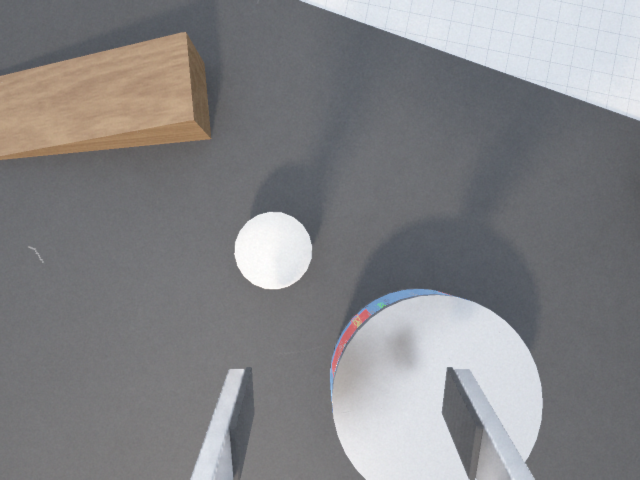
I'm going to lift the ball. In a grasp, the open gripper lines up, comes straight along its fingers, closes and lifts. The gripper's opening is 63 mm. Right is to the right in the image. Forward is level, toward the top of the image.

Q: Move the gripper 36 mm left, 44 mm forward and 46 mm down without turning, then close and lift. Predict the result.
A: It's held firmly, and lifts cleanly.
